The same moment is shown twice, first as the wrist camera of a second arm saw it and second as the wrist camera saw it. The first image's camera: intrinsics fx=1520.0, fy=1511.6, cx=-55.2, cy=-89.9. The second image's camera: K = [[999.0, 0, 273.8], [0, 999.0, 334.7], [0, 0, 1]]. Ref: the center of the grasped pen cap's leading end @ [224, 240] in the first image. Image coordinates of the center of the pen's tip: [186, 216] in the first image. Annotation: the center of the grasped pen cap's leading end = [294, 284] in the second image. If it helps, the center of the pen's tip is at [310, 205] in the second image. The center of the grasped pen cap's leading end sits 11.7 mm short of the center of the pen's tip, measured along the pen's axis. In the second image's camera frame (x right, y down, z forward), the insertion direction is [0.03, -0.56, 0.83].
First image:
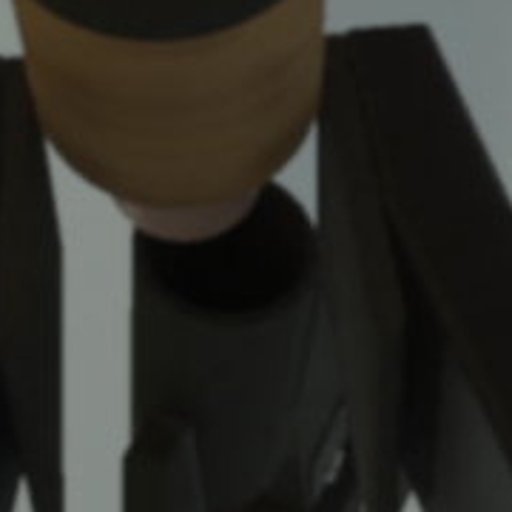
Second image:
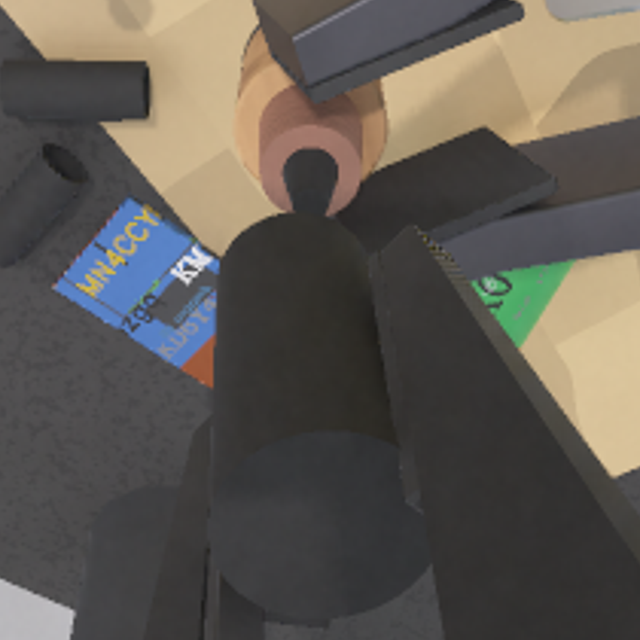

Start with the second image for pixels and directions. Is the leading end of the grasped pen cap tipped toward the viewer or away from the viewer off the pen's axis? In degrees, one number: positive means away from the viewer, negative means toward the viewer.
+5.9
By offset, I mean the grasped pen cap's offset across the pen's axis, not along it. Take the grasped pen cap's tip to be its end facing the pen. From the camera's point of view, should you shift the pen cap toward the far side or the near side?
The near side
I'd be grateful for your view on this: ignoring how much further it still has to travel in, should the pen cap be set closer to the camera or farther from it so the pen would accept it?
closer
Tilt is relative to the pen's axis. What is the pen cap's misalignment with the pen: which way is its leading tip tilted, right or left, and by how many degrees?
Left, 3.7 degrees
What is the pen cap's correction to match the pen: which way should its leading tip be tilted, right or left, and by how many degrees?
Right, 3.7 degrees
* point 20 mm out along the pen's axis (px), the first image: [194, 306]
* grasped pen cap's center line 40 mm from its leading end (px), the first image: [206, 421]
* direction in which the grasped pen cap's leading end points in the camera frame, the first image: [-0.08, -0.68, -0.73]
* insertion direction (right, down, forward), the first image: [-0.16, -0.60, -0.78]
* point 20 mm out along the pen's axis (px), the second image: [310, 291]
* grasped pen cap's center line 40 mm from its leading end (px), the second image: [322, 501]
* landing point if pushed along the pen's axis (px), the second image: [296, 235]
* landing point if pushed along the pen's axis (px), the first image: [222, 184]
